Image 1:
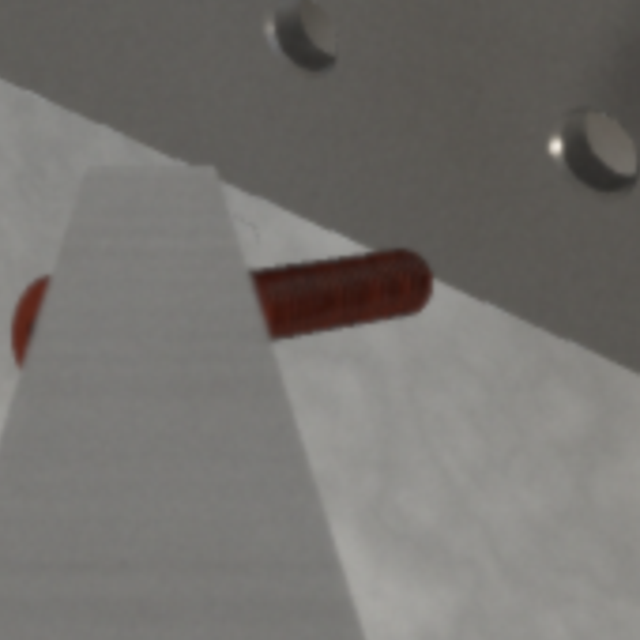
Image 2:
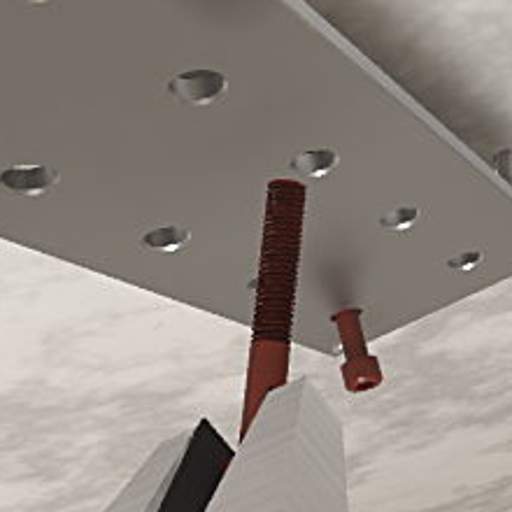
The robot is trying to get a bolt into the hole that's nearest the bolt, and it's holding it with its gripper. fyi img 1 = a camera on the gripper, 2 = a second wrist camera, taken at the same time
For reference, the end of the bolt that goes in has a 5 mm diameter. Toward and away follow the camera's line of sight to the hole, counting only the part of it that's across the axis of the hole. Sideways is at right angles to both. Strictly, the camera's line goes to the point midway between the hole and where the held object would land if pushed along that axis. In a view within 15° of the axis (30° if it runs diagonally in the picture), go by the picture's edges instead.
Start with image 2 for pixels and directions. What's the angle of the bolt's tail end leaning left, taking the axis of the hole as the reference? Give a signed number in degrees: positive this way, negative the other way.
19
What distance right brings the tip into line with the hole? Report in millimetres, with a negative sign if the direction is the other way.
-7.9
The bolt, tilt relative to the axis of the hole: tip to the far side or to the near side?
near side
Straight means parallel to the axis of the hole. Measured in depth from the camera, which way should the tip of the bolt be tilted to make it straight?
Away from the camera
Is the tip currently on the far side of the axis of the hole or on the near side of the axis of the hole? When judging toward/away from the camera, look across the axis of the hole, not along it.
far side
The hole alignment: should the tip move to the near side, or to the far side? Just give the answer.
near side
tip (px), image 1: [406, 281]
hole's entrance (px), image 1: [594, 155]
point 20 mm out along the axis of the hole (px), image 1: [438, 265]
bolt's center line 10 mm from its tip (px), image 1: [330, 294]
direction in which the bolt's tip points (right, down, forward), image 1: [0.61, 0.01, 0.79]
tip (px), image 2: [287, 185]
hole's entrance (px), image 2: [198, 88]
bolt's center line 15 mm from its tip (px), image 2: [275, 299]
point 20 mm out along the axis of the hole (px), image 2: [228, 221]
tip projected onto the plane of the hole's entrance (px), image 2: [261, 85]
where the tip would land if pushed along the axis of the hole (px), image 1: [525, 197]
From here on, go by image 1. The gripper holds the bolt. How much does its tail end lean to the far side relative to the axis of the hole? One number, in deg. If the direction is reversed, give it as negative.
-17
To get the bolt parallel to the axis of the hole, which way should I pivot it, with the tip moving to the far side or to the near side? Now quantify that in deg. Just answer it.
17 degrees to the near side
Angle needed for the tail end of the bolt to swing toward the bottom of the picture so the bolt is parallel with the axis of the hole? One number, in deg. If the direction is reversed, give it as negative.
13
